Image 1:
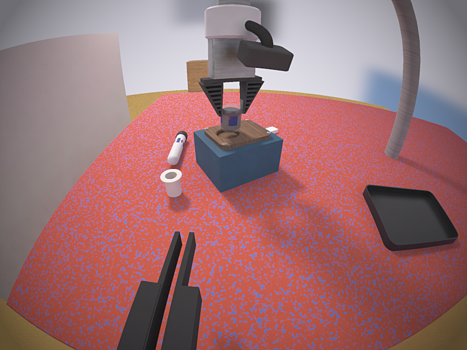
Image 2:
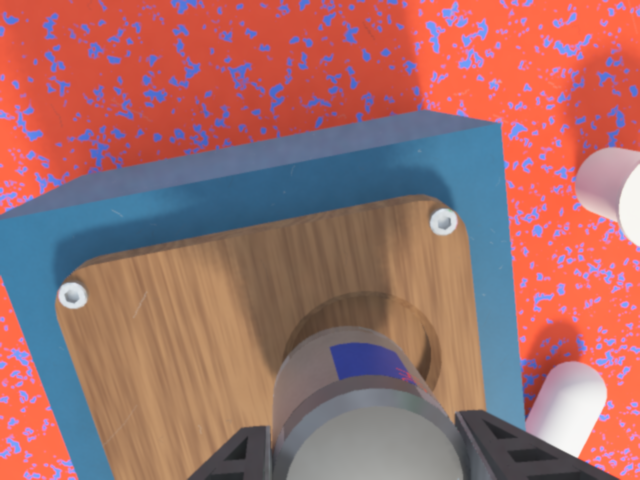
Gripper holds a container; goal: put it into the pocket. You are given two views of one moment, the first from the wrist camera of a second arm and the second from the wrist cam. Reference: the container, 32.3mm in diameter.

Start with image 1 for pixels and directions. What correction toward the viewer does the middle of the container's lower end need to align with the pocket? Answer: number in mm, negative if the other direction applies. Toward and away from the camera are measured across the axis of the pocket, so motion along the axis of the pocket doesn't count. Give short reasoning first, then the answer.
Image 1: leading end at (230, 127), pocket at (227, 133)
Image 2: leading end at (345, 393), pocket at (362, 366)
Let g be the gap along the axis, d the offset away from image 1's camera, and s the offset to the right in image 1
s ≈ 4.1 mm
In image 1 it looks 8.5 mm out along the axis: 0.91 g + 0.42 d = 8.5
In image 2 it looks -5.5 mm across the axis (right is positive): -0.58 d - 0.81 s = -5.5
Solving: g = 7.6 mm, d = 3.8 mm
Answer: 3.8

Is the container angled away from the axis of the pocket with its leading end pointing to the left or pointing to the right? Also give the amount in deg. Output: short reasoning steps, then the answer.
Leading end at (230, 127)
30 mm back along its center line: (231, 111)
If it were straight, that would be at (230, 110)
The difference has a component of 0.9 px to the right
At about 0.66 px/mm, that's 0.9 / 0.66 = 1.4 mm
Its back end leans asin(1.4 / 30) = 3° that way, so its leading end points to the left
Answer: Left, 3°

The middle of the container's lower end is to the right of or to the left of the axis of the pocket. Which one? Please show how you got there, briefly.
Leading end at (230, 127), pocket at (227, 133)
Gap along the axis ≈ 7.6 mm
Pushed straight in, it lands at (230, 132)
Its miss has a component of 2.5 px to the right
Scale that way ≈ 0.62 px/mm
Offset = 2.5 / 0.62 = 4.0 mm
Answer: Right

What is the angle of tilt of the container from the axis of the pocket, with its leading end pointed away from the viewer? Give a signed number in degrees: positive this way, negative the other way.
8
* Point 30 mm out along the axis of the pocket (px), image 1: (227, 115)
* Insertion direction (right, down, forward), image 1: [-0.01, 0.80, 0.60]
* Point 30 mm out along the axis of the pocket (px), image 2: (387, 448)
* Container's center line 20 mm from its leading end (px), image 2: (358, 437)
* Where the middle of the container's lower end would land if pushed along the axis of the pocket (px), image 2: (341, 375)

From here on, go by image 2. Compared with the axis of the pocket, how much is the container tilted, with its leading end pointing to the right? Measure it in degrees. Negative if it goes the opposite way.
-2
